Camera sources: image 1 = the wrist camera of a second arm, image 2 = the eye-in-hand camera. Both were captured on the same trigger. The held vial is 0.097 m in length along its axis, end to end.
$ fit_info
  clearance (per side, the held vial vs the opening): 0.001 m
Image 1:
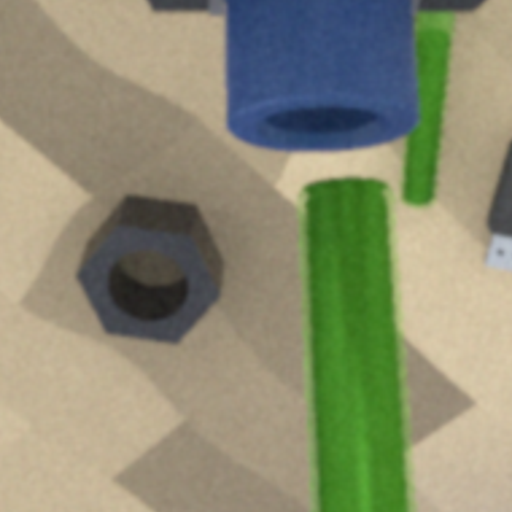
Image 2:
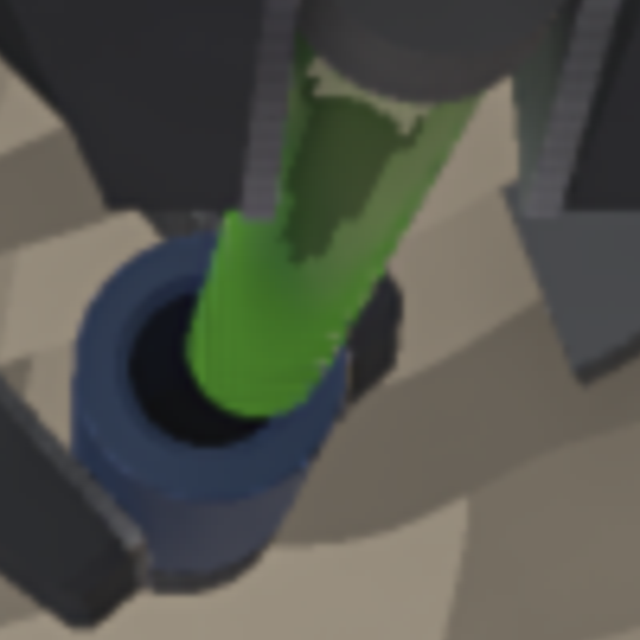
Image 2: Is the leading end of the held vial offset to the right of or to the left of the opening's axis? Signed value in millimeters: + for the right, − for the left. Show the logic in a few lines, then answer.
Tip at x=257, y=349, opening at x=209, y=366
Gap along the axis ≈ 6.4 mm
Pushed straight in, it lands at x=252, y=366
Its miss has a component of 42.6 px to the right
Scale that way ≈ 12.61 px/mm
Offset = 42.6 / 12.61 = 3.4 mm
So: 3.4

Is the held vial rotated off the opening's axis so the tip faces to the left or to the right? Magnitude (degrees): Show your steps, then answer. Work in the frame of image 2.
Tip at x=257, y=349
50 mm back along its center line: x=330, y=183
If it were straight, that would be at x=314, y=181
The difference has a component of 15.8 px to the right
At about 16.57 px/mm, that's 15.8 / 16.57 = 1.0 mm
Its tail end leans asin(1.0 / 50) = 1° that way, so its tip points to the left
So: Left, 1 deg
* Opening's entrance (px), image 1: x=322, y=127
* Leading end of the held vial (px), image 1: x=344, y=187
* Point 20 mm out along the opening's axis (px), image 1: x=329, y=304
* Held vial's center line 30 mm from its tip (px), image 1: x=360, y=465
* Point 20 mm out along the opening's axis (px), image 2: x=224, y=311
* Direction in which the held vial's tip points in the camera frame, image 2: [-0.02, 0.22, 0.98]
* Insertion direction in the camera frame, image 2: [0.00, 0.22, 0.98]
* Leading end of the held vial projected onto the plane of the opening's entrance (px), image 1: x=342, y=133
